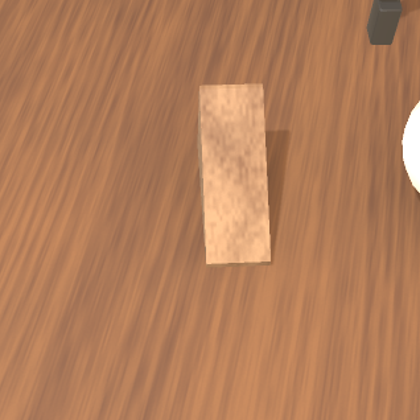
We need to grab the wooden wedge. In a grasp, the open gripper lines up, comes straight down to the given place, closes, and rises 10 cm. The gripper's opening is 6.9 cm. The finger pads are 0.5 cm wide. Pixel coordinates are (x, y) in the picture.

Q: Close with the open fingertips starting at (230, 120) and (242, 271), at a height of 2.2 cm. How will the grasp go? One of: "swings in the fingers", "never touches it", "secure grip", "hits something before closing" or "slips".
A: hits something before closing
